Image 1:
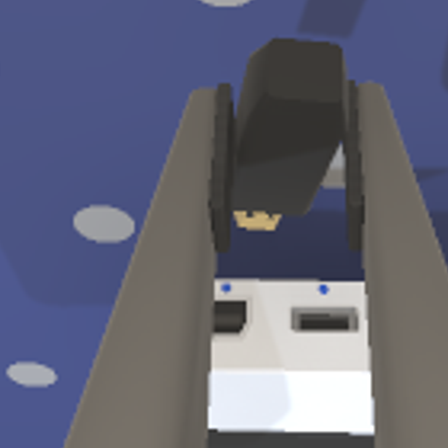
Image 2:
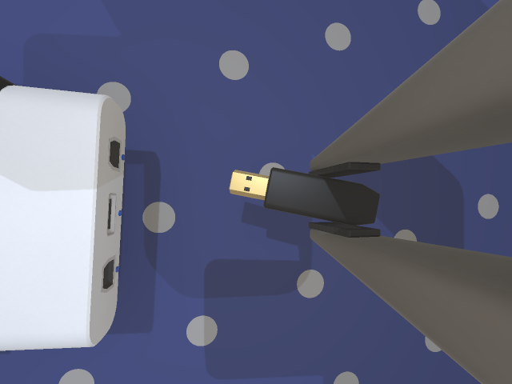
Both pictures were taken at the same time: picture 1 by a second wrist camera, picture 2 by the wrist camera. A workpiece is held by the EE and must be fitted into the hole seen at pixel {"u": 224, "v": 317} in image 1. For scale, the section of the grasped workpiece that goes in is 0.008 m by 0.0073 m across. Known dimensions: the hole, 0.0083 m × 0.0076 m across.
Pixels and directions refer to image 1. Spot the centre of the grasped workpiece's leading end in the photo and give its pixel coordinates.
(257,208)
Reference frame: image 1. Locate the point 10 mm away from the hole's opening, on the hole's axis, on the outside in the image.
(222,289)
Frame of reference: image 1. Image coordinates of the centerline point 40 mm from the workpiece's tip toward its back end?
(297,91)
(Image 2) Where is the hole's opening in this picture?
(114,153)
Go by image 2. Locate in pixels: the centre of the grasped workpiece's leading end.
(232,181)
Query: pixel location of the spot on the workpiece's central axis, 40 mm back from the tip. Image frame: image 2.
(354,205)
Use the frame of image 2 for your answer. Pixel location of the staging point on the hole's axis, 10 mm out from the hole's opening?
(148,156)
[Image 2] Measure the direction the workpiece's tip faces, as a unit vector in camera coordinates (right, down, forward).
[-0.98, -0.19, 0.09]
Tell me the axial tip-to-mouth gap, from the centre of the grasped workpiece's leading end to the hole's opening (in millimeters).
38 mm
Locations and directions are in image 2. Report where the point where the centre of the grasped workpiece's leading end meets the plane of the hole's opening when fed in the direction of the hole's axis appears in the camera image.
(111,174)
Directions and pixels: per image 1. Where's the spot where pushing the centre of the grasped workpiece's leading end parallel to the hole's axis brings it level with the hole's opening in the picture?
(259,326)
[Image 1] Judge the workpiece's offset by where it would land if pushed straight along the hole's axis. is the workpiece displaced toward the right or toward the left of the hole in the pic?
toward the right
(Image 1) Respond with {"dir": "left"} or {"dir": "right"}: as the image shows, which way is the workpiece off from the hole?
{"dir": "right"}
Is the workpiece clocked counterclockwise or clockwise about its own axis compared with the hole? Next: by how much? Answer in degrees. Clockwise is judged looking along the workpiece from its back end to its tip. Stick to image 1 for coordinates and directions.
0°
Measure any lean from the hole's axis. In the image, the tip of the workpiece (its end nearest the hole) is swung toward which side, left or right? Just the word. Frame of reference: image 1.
left
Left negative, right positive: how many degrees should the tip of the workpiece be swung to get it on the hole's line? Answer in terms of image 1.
7°
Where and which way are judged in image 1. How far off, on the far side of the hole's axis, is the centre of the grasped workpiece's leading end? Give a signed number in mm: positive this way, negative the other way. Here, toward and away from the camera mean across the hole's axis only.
-2
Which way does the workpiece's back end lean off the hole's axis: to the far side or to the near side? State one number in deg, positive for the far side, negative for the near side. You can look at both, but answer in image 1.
-15
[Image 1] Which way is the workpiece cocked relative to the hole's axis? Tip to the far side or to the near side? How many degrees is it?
far side, 15°
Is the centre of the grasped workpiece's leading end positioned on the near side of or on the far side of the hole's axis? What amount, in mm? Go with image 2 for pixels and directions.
near side, 3 mm
